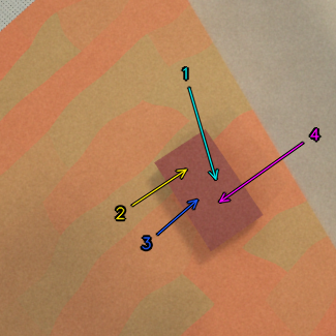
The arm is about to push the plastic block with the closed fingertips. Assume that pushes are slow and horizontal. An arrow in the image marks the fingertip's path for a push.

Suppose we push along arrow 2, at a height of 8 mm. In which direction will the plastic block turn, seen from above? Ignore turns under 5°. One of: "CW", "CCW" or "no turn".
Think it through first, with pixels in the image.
The push goes from [132, 205] to [186, 169].
In the image, it goes mostly right.
The center of mass is at [209, 189].
The push's line passes above the center of mass.
Pushing right, above the center of mass, turns it clockwise.
Answer: CW
